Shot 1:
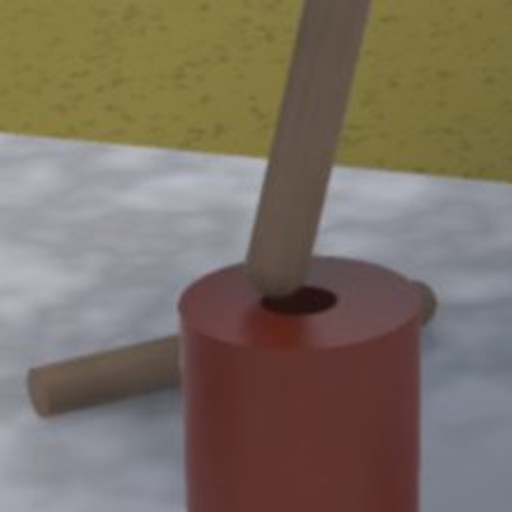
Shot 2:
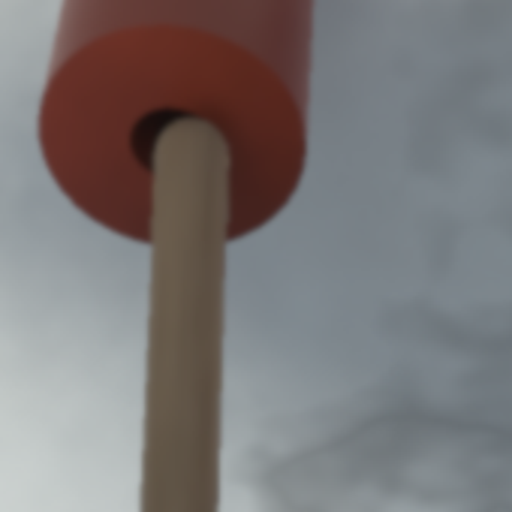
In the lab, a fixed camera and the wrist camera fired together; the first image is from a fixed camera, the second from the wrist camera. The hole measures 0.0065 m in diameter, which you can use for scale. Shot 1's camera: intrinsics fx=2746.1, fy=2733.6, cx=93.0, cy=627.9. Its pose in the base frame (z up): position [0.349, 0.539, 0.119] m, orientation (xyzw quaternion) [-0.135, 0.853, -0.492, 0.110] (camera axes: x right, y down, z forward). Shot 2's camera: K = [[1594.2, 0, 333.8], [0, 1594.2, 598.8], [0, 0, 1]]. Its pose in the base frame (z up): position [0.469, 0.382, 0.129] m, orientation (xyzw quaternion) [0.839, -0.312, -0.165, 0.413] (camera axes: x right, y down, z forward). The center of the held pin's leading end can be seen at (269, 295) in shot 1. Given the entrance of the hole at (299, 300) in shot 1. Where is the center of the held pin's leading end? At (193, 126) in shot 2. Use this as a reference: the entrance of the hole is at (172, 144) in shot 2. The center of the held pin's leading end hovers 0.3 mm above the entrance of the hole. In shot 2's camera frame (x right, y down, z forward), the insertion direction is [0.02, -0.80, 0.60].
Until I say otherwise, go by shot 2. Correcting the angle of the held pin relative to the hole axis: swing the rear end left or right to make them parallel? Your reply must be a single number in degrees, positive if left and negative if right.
+4

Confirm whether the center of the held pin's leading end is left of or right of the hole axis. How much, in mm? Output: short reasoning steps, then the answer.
Tip at (193, 126), hole at (172, 144)
Gap along the axis ≈ 0.3 mm
Pushed straight in, it lands at (193, 124)
Its miss has a component of 18.0 px right
Scale that way ≈ 13.54 px/mm
Offset = 18.0 / 13.54 = 1.3 mm
Answer: 1.3 mm right

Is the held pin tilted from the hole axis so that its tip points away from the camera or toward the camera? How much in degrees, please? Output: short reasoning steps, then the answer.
If it were straight, the held pin would be seen about 37° from end-on
It's seen about 54° from end-on
Its rear end leans 54 - 37 = 17° away from the camera, so its tip points toward the camera
Answer: 17 degrees toward

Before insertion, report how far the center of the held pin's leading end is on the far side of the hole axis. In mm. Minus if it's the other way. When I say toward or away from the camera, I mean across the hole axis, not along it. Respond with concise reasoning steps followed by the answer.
Shot 2: tip at (193, 126), hole at (172, 144)
Shot 1: tip at (269, 295), hole at (299, 300)
Let g be the gap along the axis, d the offset away from shot 2's camera, and s the offset to the right in shot 2
s ≈ 1.3 mm
In shot 2 it looks -1.5 mm out along the axis: 0.61 g + 0.79 d - 0.01 s = -1.5
In shot 1 it looks 0.5 mm out along the axis: 0.92 g + 0.15 d + 0.36 s = 0.5
Solving: g = 0.4 mm, d = -2.2 mm
Answer: -2.2
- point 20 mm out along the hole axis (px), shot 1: (294, 68)
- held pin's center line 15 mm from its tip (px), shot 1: (310, 119)
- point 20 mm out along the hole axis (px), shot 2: (148, 329)
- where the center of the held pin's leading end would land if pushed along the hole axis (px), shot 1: (269, 299)
